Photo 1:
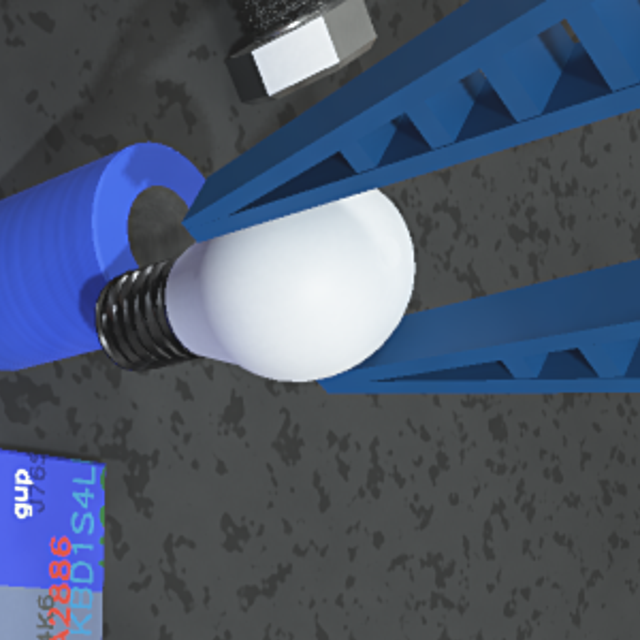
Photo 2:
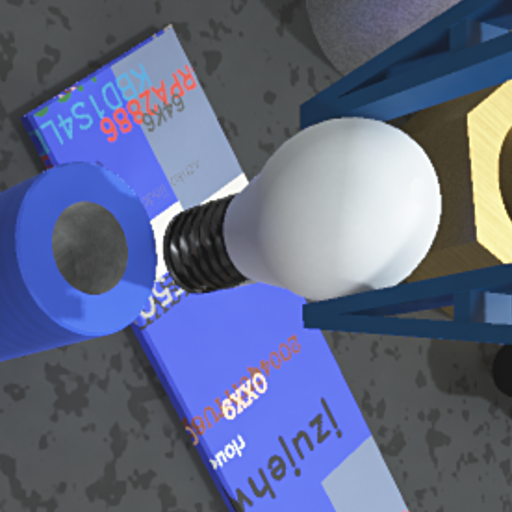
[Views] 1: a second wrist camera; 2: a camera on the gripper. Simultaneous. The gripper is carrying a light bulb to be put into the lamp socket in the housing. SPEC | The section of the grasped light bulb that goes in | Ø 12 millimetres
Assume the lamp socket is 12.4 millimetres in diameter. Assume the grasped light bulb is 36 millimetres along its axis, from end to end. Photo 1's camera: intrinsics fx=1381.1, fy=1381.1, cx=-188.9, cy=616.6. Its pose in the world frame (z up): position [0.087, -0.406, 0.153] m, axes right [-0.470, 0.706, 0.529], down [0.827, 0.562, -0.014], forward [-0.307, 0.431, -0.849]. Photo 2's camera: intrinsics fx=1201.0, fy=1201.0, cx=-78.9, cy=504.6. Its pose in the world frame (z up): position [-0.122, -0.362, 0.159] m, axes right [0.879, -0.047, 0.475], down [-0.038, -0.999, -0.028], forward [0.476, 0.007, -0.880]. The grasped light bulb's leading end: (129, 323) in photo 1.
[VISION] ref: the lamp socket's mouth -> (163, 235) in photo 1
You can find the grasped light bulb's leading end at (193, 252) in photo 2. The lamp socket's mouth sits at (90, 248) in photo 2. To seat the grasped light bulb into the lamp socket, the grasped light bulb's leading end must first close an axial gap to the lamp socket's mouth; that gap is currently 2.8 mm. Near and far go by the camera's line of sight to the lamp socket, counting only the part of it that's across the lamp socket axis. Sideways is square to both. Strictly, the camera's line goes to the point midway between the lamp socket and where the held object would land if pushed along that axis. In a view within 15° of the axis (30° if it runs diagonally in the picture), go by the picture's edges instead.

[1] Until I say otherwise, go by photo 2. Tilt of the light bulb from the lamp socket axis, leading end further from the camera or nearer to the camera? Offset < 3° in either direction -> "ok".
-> ok
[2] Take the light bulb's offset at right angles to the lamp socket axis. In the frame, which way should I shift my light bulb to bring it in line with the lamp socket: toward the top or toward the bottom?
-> top
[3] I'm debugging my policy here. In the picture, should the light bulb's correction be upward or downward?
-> Upward
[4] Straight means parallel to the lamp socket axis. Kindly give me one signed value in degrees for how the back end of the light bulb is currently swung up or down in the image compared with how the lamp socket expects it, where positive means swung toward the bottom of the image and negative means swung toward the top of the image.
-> +1.8°
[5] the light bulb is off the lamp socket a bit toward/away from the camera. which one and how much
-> away, 14.3 mm
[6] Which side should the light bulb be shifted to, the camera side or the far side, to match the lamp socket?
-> The camera side, 14.3 mm.
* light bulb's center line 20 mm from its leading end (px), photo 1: (261, 287)
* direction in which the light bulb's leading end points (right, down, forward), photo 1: [-0.50, 0.01, 0.87]
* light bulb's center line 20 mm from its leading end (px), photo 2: (307, 221)
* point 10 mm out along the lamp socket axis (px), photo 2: (138, 230)
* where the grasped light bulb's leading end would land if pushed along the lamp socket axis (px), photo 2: (179, 256)
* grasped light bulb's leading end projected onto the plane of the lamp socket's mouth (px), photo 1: (113, 327)
